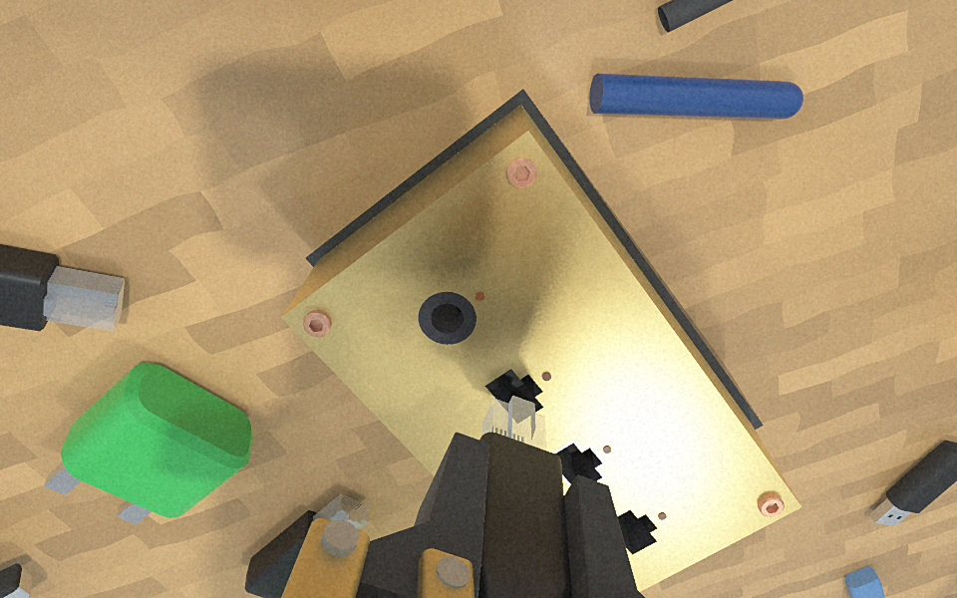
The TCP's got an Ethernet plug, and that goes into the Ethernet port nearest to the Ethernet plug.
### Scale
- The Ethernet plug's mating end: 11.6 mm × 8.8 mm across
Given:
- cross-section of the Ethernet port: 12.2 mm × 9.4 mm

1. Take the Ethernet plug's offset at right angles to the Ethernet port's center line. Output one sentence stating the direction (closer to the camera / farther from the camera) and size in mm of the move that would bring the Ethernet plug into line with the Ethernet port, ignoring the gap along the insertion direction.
Move it 1.6 mm closer to the camera.

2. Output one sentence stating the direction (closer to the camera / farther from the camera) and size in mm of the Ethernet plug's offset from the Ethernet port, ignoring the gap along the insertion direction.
The Ethernet plug is 1.6 mm farther from the camera.

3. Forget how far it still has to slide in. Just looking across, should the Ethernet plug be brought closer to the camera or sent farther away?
closer

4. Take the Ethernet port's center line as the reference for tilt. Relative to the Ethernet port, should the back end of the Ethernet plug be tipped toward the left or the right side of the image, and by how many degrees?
Toward the right side, 2 degrees

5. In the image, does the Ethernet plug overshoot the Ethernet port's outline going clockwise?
No.

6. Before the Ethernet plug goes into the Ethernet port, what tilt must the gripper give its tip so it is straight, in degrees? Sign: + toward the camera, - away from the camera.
-2°

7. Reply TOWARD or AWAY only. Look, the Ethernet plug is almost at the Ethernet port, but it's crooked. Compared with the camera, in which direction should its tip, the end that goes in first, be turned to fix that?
AWAY
